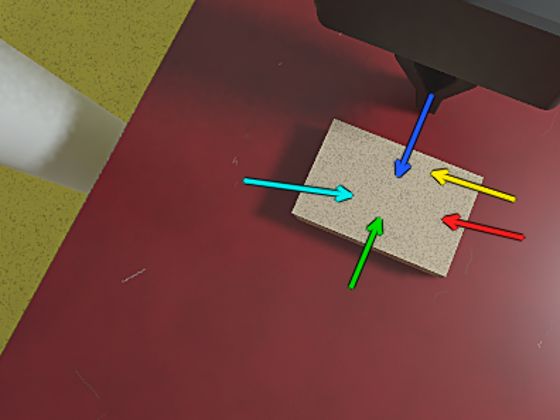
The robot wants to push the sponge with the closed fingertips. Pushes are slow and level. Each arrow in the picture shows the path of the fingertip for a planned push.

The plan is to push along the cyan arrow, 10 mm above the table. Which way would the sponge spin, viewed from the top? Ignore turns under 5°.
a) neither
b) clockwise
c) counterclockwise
a
